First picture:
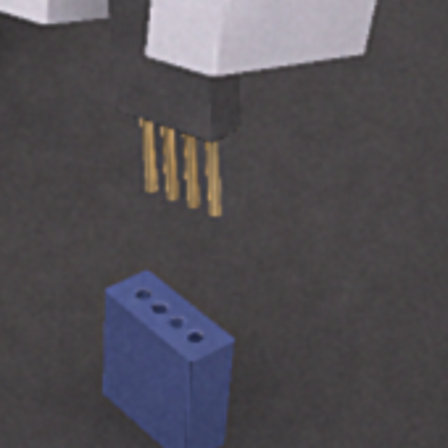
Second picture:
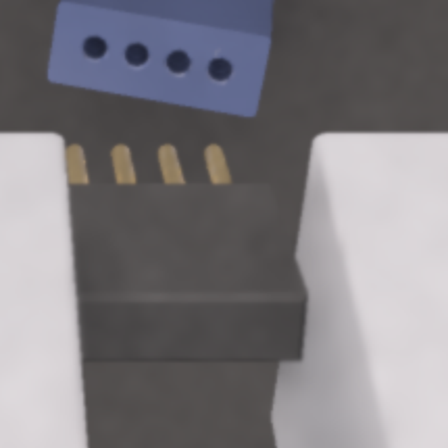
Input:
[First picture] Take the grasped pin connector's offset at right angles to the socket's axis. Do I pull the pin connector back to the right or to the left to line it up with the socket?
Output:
left
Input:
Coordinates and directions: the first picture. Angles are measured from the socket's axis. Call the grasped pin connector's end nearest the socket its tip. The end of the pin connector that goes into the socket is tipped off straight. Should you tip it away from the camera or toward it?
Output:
away
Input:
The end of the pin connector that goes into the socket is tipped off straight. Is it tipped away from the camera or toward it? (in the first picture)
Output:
toward
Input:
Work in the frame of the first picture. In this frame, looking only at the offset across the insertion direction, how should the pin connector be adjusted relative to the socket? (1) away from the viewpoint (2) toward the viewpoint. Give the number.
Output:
2
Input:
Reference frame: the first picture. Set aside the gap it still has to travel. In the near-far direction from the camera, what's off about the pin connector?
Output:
It's too far from the camera.
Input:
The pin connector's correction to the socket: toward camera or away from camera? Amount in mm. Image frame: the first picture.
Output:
Toward camera, 1 mm.
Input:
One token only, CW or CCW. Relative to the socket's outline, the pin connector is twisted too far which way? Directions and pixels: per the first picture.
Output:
CCW
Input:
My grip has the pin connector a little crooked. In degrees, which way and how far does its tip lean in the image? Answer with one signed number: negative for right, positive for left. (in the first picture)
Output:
-6°
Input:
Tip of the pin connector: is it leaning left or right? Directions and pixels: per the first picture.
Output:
Right.
